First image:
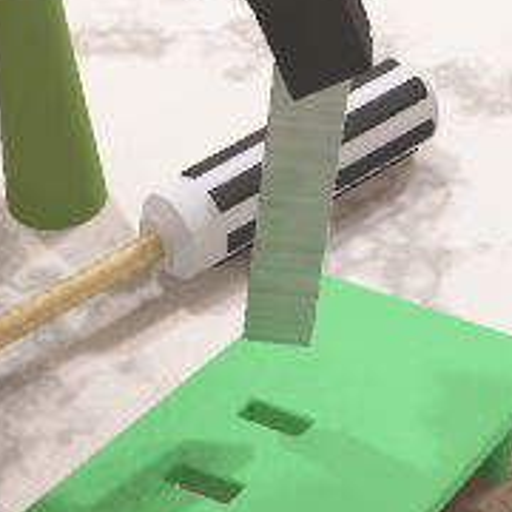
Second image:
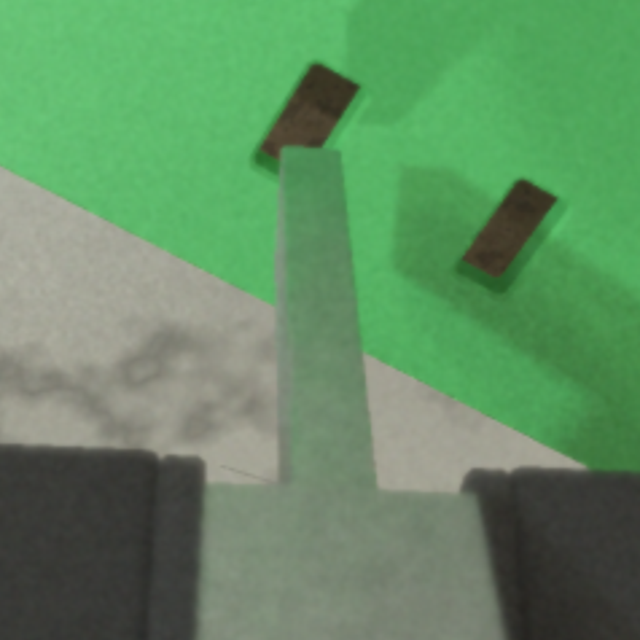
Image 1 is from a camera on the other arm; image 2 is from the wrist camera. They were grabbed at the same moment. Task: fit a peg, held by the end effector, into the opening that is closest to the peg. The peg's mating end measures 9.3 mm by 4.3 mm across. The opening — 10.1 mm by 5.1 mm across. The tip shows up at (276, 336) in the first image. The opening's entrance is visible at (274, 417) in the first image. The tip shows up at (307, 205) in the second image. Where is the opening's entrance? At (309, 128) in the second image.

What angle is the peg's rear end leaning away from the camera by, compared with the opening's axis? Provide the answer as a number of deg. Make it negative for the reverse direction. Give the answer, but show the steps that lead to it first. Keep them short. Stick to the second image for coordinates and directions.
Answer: If it were straight, the peg would be seen about 26° from end-on
It's seen about 24° from end-on
Its rear end leans 26 - 24 = 2° toward the camera, so its tip points away from the camera
Answer: -2

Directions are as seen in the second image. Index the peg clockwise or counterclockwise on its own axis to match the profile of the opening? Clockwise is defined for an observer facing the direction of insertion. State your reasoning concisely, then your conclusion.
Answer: Across its tip, its midline runs from (277, 203) to (336, 207)
Matched to the opening, that would run from (281, 192) to (332, 219)
So it's rolled about 27° counterclockwise
Answer: clockwise

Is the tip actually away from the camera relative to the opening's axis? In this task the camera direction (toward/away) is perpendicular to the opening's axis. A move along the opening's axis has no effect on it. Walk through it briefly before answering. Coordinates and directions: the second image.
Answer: The second image: tip at (307, 205), opening at (309, 128)
The first image: tip at (276, 336), opening at (274, 417)
Let g be the gap along the axis, d the offset away from the second image's camera, and s the offset to the right in the second image
s ≈ -0.2 mm
In the second image it looks 5.6 mm out along the axis: 0.4 g + 0.92 d = 5.6
In the first image it looks 10.7 mm out along the axis: 0.85 g - 0.05 d - 0.52 s = 10.7
Solving: g = 12.5 mm, d = 0.7 mm
Answer: yes
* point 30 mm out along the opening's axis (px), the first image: (295, 212)
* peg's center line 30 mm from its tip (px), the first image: (306, 117)
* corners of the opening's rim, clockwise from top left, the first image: (234, 413), (252, 398), (314, 420), (297, 436)
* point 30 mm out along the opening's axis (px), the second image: (311, 314)
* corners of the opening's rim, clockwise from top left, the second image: (314, 61), (369, 92), (304, 193), (250, 163)
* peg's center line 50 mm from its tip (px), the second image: (332, 629)
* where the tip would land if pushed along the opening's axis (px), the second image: (306, 137)
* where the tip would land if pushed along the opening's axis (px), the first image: (269, 415)
